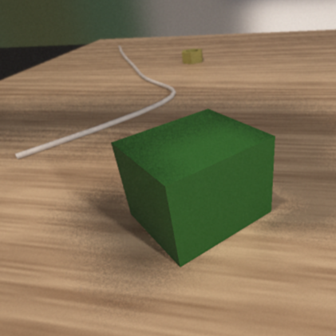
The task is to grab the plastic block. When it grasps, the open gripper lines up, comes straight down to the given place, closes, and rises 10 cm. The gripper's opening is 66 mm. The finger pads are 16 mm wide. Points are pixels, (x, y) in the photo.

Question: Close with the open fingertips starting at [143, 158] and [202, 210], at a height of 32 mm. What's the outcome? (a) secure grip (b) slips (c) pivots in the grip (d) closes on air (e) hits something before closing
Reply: a
